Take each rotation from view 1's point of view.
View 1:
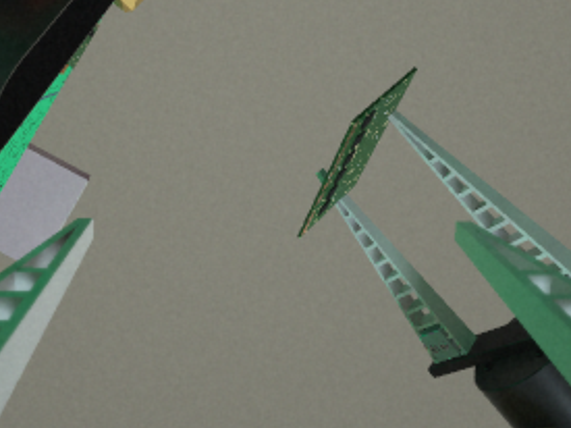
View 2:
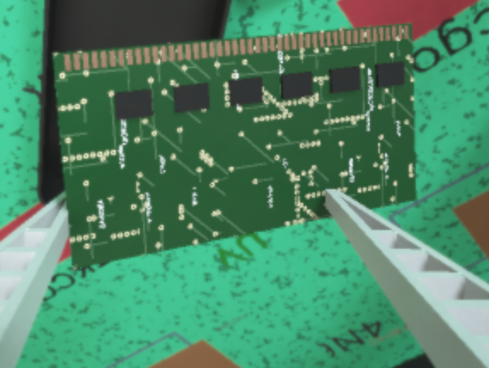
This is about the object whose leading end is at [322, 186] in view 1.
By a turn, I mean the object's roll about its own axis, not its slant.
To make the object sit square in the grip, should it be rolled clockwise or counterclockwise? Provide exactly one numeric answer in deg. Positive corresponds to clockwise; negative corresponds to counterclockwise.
16
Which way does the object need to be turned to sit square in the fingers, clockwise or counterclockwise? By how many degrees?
16° clockwise
